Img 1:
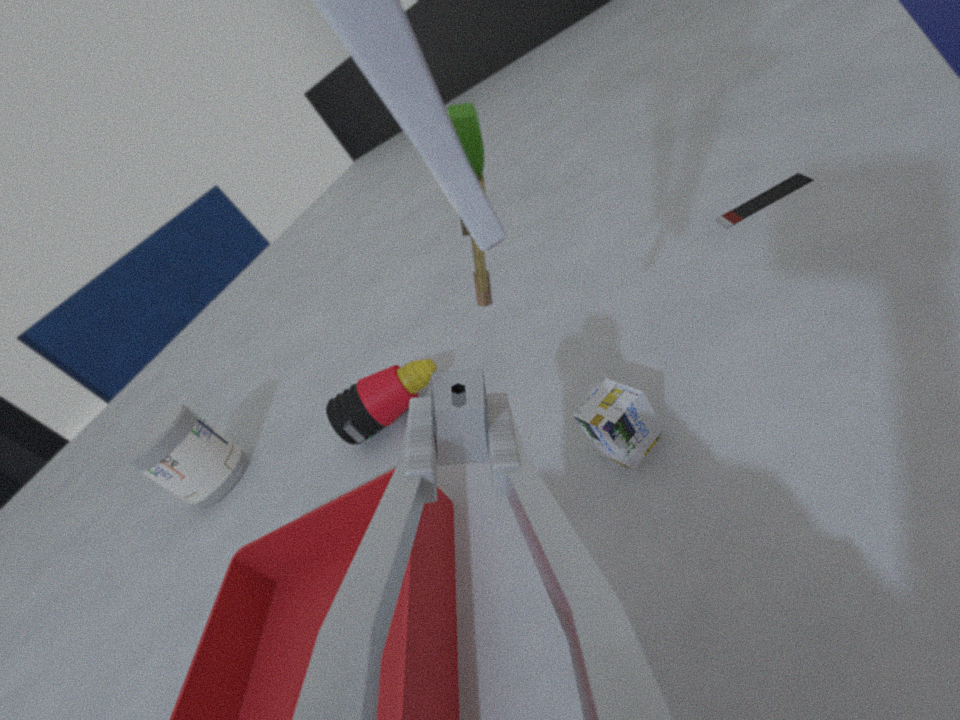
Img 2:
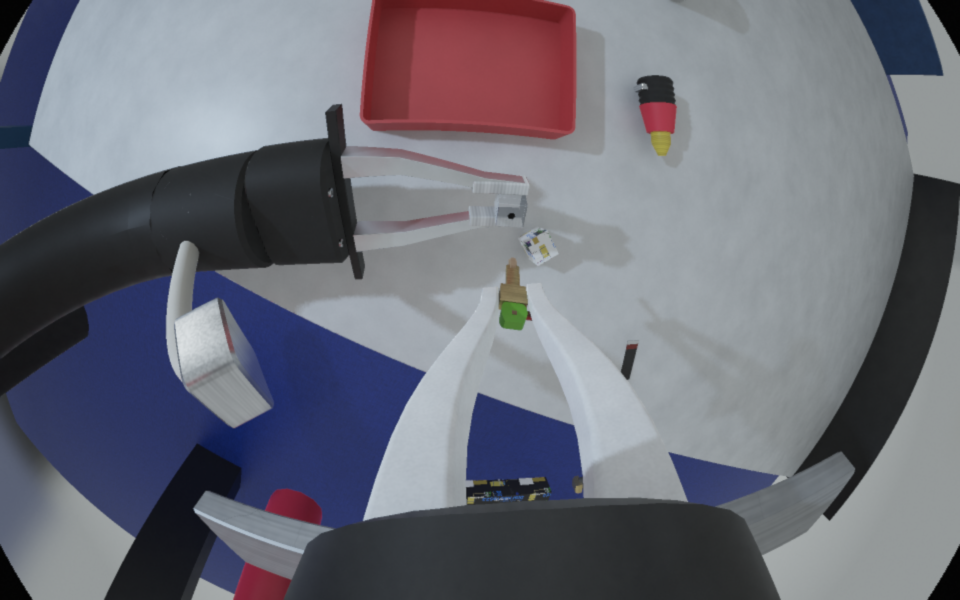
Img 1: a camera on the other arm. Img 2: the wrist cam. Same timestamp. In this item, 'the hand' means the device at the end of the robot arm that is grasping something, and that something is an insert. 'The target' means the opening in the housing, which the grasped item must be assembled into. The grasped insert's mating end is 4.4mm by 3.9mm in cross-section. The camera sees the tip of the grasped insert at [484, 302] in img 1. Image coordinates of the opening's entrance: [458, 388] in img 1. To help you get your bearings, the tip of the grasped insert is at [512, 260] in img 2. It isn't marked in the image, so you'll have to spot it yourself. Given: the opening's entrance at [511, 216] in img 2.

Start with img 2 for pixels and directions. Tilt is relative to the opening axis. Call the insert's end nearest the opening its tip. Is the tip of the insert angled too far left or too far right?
Too far right

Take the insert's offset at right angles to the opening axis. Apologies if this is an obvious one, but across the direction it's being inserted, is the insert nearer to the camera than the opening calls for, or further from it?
further

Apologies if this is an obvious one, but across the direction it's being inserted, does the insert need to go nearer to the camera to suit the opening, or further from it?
nearer

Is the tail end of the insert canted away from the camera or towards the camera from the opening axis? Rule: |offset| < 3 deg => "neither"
Towards

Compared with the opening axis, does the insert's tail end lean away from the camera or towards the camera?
Towards
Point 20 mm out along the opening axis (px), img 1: [454, 332]
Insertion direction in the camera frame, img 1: [0.02, 0.77, 0.64]
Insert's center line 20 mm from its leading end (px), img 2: [512, 285]
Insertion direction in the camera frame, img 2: [0.01, -0.75, 0.67]
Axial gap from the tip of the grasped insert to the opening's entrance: 28.9 mm
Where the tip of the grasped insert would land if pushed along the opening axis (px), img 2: [509, 227]
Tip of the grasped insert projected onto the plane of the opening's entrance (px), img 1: [486, 386]

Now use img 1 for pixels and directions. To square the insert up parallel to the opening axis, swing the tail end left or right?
Right

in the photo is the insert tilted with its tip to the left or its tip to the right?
right
